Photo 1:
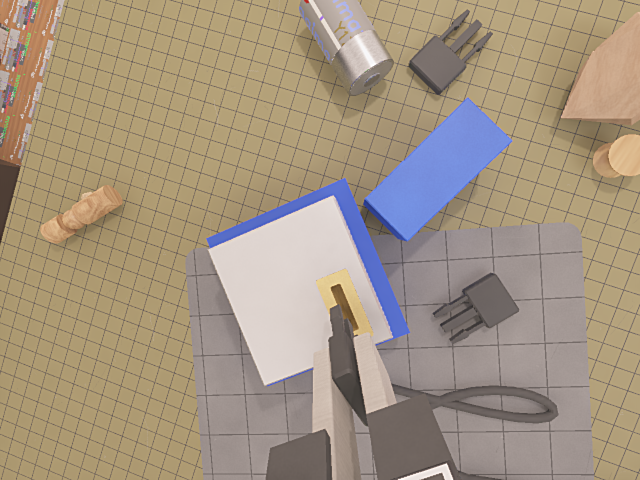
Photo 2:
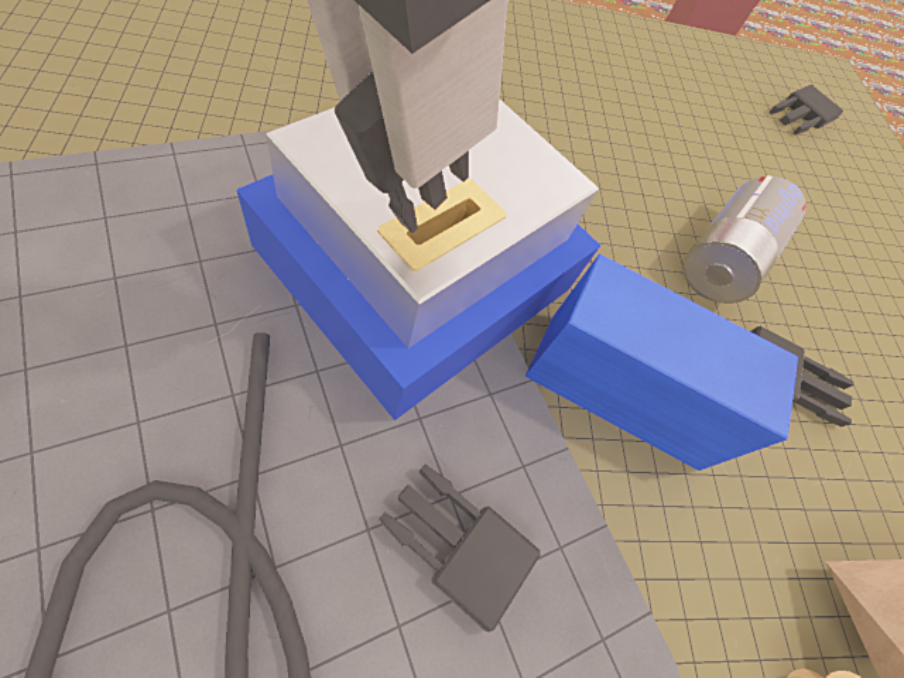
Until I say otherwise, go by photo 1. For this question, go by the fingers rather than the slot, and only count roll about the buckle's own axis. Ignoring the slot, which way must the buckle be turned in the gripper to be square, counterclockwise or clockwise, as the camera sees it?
It must be turned clockwise in the gripper.
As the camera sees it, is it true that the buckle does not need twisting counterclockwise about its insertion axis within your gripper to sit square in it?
Yes
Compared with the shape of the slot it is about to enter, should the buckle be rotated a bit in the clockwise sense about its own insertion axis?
Yes
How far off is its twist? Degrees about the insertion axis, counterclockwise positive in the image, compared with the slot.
+5
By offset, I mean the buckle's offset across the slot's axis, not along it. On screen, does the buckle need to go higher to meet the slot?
Yes
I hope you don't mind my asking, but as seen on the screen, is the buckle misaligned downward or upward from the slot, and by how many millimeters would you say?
Downward, 5.1 mm
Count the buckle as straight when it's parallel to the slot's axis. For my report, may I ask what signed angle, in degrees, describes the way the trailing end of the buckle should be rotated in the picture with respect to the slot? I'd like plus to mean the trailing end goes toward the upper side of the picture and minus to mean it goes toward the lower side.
+20°
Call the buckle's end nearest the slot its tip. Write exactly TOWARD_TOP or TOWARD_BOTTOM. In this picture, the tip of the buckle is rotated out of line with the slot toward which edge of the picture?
TOWARD_TOP
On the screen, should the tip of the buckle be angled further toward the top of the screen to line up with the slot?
No
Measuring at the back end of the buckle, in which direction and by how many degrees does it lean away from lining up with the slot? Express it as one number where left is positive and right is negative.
-8°
